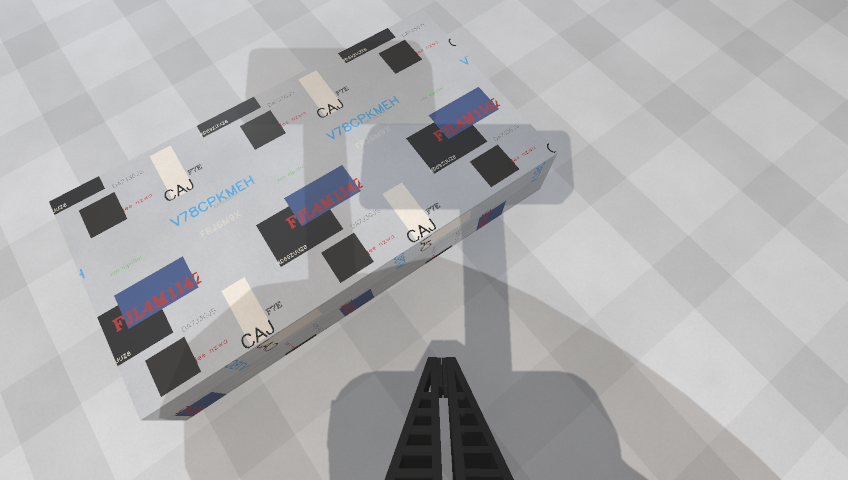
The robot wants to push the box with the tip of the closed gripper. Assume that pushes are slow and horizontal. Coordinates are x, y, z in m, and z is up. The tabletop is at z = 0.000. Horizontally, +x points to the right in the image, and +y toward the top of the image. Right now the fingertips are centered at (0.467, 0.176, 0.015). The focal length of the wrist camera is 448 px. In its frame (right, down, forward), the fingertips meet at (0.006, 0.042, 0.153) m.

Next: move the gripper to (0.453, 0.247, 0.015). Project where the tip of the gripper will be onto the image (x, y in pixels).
(404, 179)

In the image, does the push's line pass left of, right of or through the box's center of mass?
Right of it

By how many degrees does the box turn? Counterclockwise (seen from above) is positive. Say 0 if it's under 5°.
20

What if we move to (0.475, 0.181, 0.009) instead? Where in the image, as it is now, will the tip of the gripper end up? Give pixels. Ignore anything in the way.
(462, 350)

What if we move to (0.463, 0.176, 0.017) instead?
(427, 362)
